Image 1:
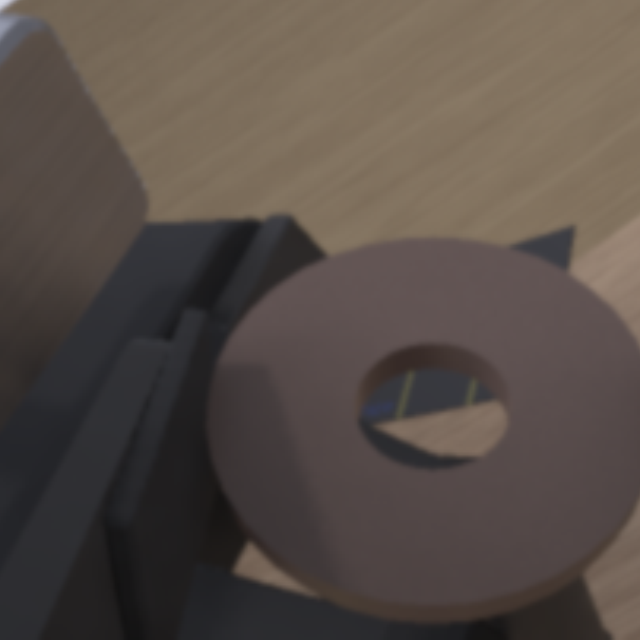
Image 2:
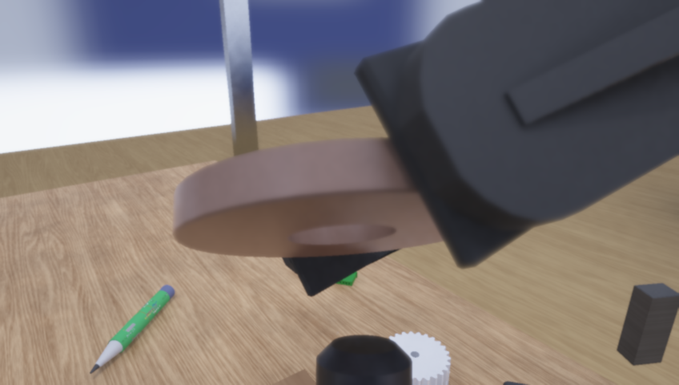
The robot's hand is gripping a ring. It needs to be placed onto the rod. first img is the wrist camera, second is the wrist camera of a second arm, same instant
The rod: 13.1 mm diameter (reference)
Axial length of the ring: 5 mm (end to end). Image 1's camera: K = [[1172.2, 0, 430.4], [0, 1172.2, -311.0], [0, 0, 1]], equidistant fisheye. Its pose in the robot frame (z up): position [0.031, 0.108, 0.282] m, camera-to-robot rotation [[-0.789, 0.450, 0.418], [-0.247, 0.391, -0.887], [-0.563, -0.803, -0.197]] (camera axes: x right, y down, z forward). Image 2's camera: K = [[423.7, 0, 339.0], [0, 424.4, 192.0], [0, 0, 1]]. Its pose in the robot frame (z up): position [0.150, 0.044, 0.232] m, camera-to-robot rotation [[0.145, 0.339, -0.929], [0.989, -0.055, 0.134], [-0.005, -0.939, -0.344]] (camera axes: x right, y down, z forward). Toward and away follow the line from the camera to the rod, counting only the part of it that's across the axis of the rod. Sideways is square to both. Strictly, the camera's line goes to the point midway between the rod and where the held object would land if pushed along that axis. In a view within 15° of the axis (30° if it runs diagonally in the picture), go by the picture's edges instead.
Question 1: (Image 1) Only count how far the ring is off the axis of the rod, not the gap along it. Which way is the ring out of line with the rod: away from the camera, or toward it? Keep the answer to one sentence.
It is out of line away from the camera.
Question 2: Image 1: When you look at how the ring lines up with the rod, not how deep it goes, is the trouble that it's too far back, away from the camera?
Yes
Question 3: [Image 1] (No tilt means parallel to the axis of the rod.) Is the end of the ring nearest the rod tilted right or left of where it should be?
left
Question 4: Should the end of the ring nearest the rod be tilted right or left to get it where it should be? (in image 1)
right
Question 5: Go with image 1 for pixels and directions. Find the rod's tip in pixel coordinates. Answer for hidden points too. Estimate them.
(495, 528)
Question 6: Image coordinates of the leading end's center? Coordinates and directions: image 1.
(432, 429)
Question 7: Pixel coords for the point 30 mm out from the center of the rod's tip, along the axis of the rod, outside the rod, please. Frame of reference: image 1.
(428, 389)
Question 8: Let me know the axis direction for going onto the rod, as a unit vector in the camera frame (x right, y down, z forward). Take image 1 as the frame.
[0.22, 0.89, 0.41]
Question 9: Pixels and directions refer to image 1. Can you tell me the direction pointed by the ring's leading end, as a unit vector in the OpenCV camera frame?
[0.00, 0.91, 0.42]
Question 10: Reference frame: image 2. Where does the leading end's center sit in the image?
(342, 235)
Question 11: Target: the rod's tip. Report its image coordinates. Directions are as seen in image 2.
(363, 343)
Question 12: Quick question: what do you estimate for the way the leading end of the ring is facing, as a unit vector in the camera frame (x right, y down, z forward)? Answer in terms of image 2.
[0.07, 0.96, -0.27]
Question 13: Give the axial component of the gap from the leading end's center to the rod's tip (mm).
15.0 mm
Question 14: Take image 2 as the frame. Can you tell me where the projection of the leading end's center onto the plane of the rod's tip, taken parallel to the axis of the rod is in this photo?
(341, 353)
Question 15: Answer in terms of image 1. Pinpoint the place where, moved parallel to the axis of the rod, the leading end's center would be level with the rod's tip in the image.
(465, 493)
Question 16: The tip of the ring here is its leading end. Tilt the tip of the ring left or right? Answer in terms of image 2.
Left
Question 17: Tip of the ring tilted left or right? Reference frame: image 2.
Right
